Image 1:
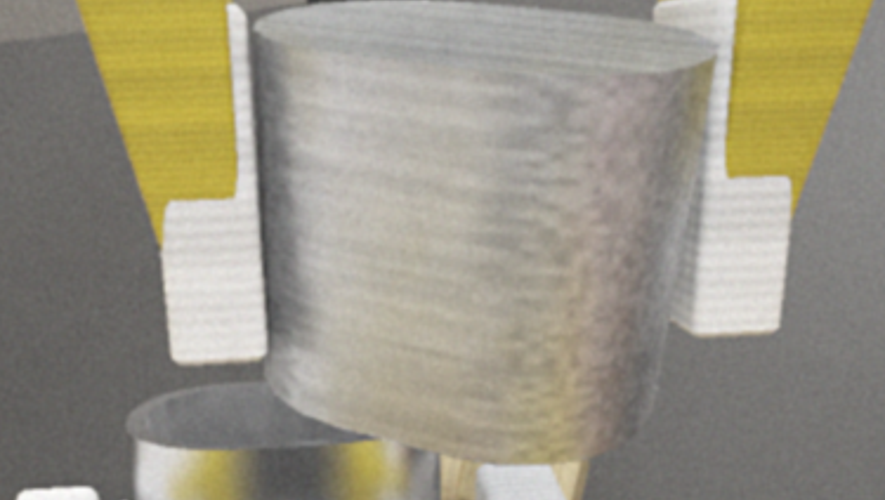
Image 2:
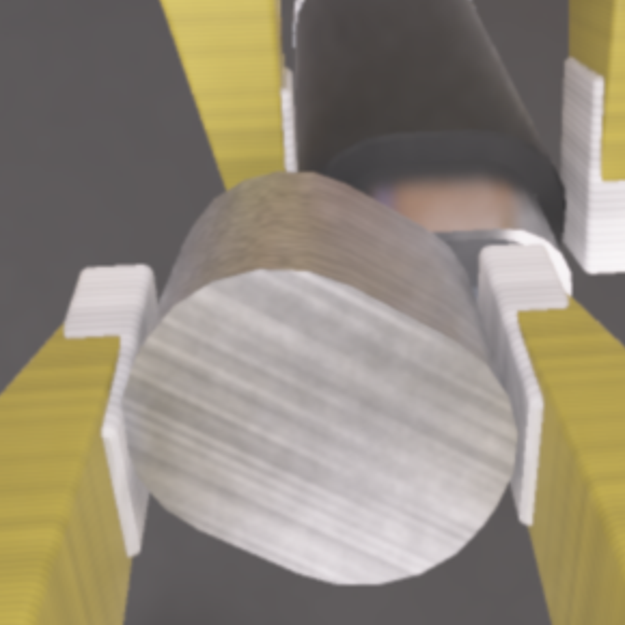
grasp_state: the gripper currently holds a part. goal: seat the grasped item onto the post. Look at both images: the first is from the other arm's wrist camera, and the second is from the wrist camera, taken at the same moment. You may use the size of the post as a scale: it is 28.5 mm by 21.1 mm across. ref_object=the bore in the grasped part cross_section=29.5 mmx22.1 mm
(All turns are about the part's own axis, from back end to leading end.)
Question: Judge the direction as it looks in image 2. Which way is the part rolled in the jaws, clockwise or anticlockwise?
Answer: clockwise

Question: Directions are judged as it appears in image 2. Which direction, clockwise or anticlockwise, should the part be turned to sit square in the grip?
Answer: anticlockwise

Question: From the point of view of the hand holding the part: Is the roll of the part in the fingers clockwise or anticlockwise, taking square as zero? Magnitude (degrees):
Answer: 32° clockwise

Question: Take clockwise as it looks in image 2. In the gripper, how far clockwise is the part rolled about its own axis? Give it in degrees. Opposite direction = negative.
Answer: 32
